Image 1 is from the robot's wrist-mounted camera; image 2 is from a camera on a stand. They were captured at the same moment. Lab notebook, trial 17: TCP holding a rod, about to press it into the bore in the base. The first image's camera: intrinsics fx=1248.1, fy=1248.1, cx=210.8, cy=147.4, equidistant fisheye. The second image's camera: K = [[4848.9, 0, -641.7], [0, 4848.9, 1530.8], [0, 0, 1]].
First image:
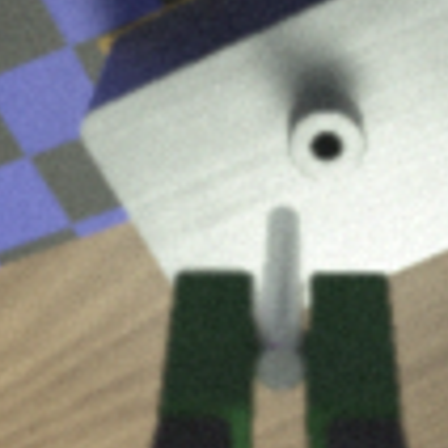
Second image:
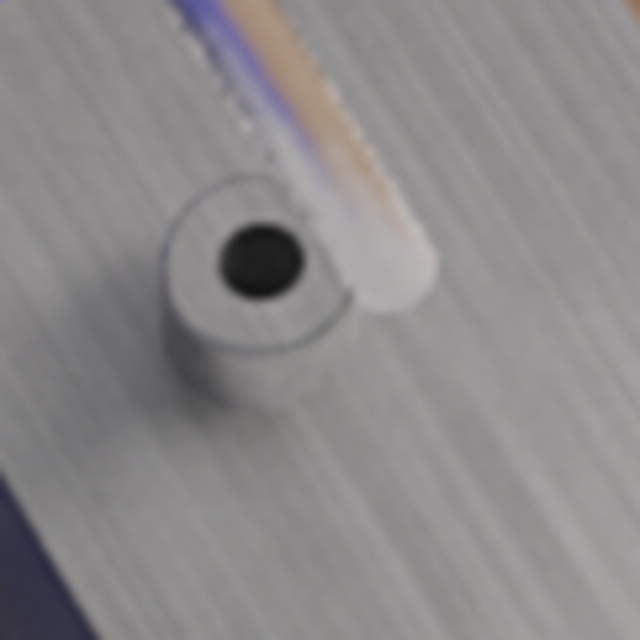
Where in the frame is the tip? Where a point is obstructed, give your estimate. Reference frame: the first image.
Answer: [283, 220]
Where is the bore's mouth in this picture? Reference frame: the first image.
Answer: [326, 146]
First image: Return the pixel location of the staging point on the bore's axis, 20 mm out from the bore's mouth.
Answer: [330, 208]
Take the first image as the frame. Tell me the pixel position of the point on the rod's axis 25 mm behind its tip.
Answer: [282, 258]
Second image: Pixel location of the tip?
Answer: [395, 275]
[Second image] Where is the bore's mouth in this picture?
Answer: [261, 261]
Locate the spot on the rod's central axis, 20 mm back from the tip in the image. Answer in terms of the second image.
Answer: [301, 126]
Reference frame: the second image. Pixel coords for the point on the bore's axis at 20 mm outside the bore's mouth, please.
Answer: [268, 101]
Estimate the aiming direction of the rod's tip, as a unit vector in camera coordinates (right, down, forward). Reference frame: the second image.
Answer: [0.45, 0.19, 0.87]
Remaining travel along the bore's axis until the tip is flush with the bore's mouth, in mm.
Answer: 10 mm
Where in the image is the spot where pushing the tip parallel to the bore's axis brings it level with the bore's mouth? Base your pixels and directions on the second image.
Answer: [387, 352]
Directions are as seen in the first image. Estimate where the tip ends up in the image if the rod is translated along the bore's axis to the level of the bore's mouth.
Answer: [283, 188]
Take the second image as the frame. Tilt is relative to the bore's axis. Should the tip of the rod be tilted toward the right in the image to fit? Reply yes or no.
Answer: no
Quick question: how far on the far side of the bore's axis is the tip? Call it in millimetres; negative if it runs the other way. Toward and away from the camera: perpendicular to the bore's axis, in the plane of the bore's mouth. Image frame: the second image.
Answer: -6
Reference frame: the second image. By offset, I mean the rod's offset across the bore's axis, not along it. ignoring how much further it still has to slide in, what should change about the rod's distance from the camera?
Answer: make it farther
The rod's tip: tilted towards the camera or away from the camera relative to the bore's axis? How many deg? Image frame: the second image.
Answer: 2° away
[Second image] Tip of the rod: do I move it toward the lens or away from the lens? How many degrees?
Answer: Toward the lens, 2°
